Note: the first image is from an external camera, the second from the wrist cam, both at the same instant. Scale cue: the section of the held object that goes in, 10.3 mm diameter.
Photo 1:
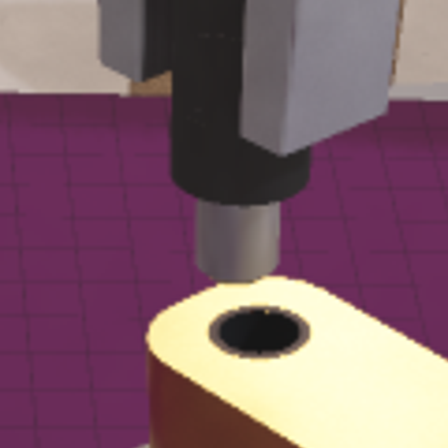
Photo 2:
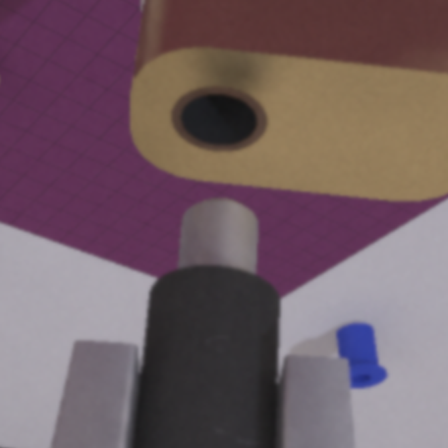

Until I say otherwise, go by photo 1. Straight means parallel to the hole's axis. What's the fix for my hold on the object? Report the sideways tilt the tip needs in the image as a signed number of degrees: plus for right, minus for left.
1.9°
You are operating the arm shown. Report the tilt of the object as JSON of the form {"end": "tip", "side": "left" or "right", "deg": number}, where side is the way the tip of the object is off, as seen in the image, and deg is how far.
{"end": "tip", "side": "left", "deg": 1.9}
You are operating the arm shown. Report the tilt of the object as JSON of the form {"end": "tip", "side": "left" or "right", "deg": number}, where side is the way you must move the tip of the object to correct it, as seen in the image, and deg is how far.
{"end": "tip", "side": "right", "deg": 1.9}
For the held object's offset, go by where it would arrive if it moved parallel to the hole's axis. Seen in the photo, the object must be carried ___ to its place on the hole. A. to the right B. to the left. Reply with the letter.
A
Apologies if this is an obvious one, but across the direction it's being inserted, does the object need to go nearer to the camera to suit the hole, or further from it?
further
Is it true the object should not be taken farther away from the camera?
No
